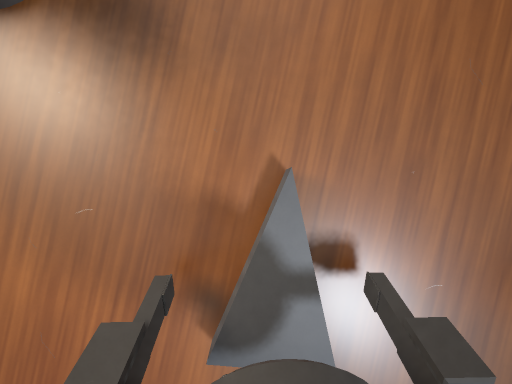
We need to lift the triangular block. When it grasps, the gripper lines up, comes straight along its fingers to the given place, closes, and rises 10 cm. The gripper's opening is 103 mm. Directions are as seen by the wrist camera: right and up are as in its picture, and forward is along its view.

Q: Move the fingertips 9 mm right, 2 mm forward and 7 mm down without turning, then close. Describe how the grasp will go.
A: It's held firmly, and lifts cleanly.
